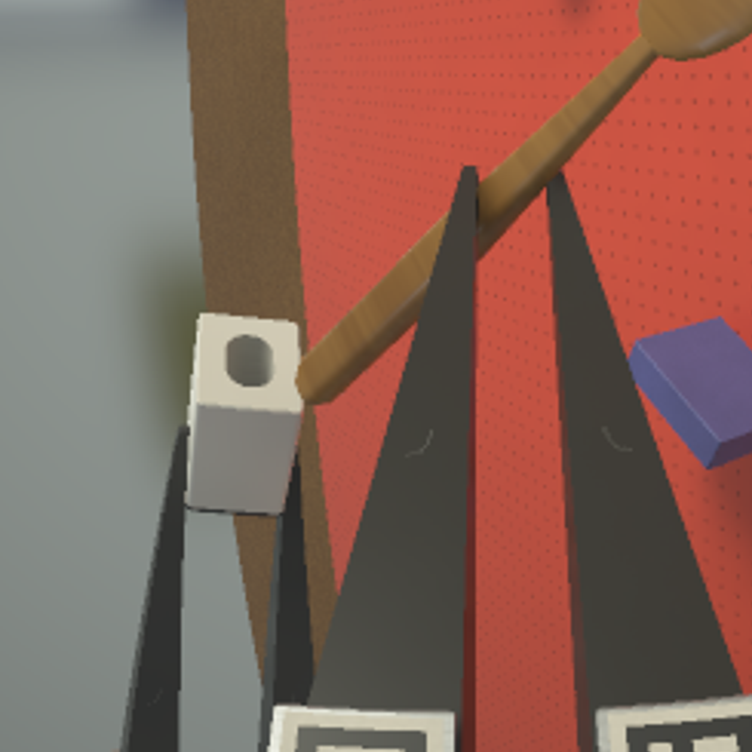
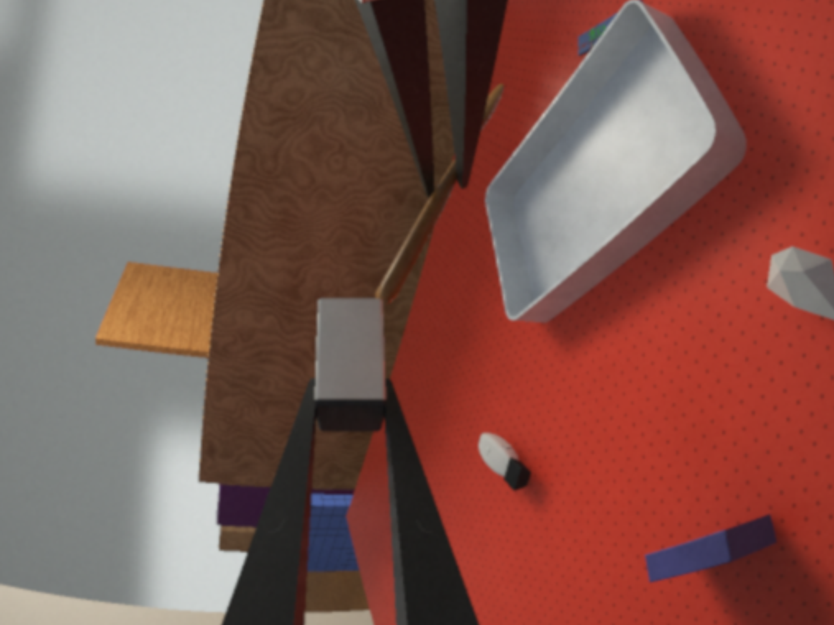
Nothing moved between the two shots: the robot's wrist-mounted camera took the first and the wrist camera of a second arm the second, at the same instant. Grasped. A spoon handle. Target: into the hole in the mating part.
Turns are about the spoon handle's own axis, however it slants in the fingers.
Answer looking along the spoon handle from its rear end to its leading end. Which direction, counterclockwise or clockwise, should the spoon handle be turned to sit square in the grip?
clockwise
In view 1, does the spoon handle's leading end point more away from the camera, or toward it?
away
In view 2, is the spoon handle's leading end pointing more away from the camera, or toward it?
toward
